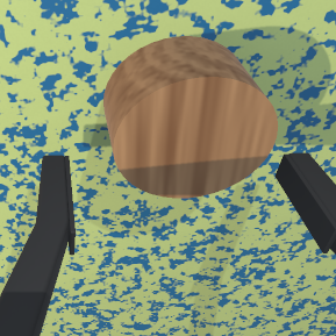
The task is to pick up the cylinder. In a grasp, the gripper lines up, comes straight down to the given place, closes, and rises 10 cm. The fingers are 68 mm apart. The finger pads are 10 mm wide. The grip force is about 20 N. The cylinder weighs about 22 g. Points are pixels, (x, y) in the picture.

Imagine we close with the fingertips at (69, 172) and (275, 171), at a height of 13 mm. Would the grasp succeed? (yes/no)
no
